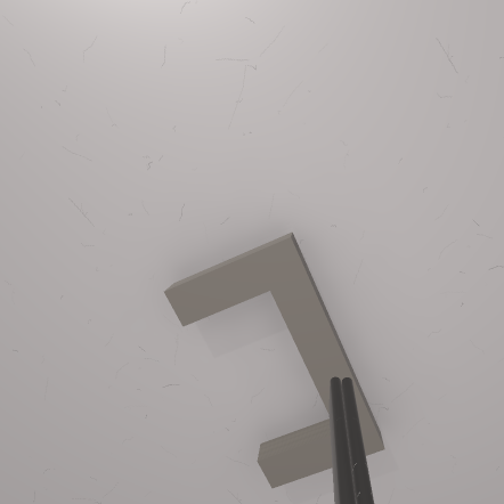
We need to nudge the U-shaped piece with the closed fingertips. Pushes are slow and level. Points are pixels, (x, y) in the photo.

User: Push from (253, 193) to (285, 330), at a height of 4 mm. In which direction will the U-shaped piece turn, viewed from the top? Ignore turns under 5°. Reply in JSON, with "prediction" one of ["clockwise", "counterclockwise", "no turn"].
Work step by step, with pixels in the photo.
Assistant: In the photo, it goes mostly down.
The center of mass is at (297, 361).
The push's line passes through the center of mass.
Pushing down, through the center of mass, slides it with almost no turn.
Answer: {"prediction": "no turn"}
